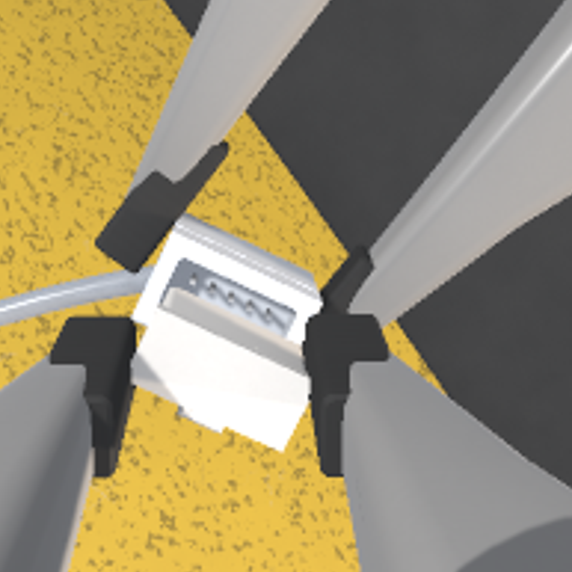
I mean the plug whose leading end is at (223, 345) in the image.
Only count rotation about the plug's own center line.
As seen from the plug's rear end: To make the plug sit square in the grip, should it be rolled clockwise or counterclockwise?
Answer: Counterclockwise
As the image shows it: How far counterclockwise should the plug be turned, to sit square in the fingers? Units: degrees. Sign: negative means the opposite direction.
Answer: 26.4
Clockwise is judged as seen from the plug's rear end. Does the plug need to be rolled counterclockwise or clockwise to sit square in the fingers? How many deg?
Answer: 26.4° counterclockwise
